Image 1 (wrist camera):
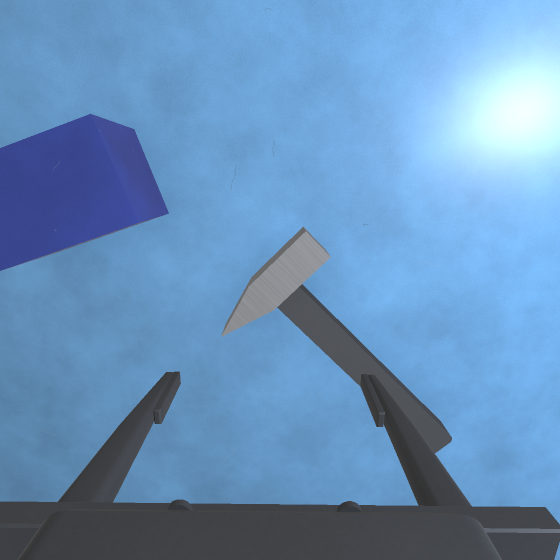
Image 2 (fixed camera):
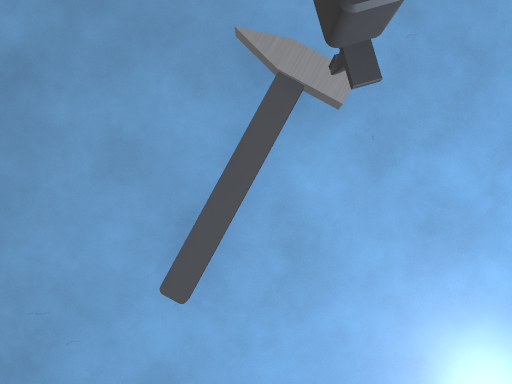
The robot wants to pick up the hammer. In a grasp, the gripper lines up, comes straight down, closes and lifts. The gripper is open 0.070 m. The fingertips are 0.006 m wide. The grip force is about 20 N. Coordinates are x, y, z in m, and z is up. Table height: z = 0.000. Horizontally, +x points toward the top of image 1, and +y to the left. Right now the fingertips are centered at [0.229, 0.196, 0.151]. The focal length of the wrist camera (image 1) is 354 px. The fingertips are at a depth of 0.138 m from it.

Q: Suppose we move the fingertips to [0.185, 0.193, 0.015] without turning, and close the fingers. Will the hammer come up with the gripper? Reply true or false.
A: false
